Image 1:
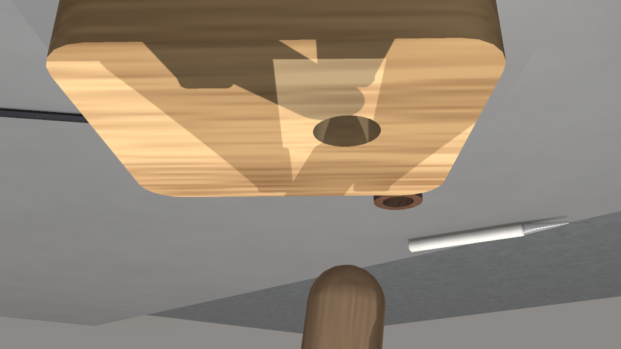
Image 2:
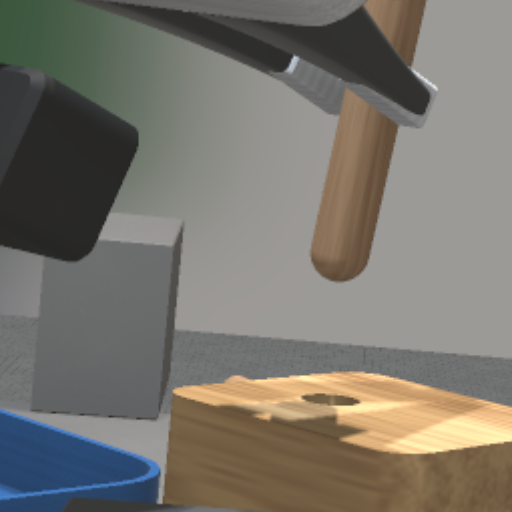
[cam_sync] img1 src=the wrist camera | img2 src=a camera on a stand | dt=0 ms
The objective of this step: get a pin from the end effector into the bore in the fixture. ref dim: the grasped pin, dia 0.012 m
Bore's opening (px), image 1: (346, 131)
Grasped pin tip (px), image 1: (350, 266)
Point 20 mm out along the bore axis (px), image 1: (350, 238)
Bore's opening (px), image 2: (331, 399)
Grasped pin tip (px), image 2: (333, 280)
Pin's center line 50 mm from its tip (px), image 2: (386, 44)
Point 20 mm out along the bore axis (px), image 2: (340, 305)
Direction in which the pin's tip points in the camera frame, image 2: [-0.24, 0.96, 0.14]
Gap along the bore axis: 25 mm
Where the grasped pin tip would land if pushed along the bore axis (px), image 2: (321, 401)
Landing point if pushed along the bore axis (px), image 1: (345, 124)

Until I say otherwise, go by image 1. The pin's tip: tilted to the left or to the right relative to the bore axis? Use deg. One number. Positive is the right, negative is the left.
8

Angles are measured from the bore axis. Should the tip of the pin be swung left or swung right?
It should be swung left.

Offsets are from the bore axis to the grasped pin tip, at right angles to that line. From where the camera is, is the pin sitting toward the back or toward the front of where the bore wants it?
front

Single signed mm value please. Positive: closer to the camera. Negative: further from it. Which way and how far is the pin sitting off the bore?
3

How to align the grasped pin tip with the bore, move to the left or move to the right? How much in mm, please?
0 mm
